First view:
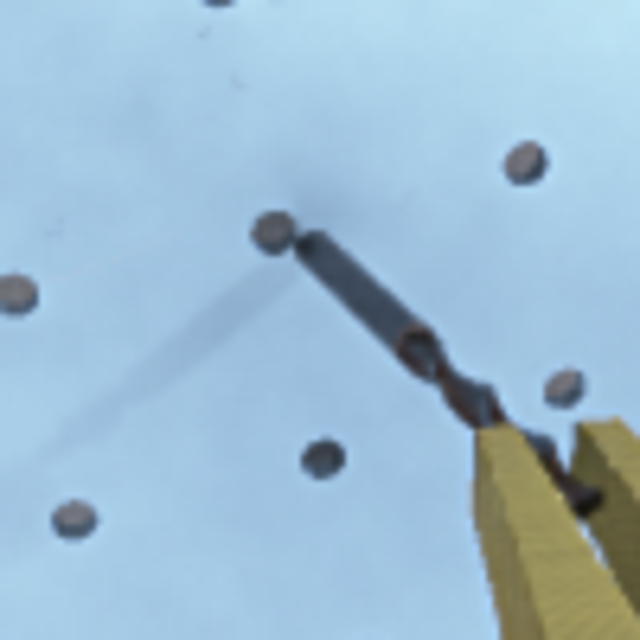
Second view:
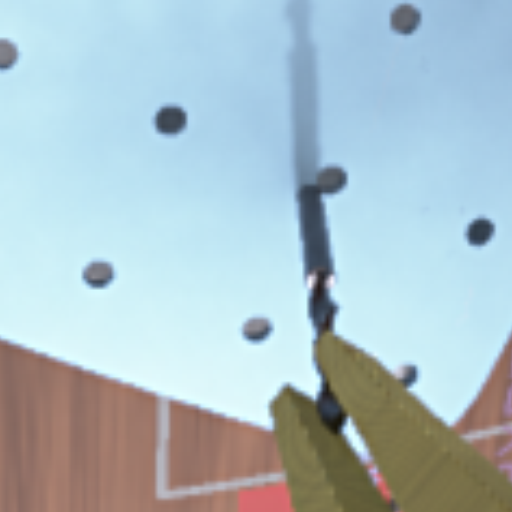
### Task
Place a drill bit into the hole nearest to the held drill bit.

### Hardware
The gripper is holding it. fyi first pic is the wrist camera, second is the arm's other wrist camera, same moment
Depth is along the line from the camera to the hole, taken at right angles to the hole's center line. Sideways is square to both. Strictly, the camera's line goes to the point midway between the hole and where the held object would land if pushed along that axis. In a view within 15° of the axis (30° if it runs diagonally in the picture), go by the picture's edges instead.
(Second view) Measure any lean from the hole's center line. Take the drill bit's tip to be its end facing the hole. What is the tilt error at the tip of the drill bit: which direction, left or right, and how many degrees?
Right, 7°

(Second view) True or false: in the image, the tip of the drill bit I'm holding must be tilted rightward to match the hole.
False

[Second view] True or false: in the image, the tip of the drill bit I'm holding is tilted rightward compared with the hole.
True

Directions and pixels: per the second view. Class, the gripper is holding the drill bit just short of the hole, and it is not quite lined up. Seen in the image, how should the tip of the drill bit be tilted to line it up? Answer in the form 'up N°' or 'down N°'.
down 7°

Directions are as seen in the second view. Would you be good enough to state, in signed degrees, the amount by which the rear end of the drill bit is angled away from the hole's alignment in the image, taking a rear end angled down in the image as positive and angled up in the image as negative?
+7°

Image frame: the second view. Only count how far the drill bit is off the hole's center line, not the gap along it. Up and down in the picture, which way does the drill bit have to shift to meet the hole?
Up

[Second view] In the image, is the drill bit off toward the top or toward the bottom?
Bottom

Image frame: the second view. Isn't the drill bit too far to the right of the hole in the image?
No

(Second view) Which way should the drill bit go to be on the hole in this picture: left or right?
right

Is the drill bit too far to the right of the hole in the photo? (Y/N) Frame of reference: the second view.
N
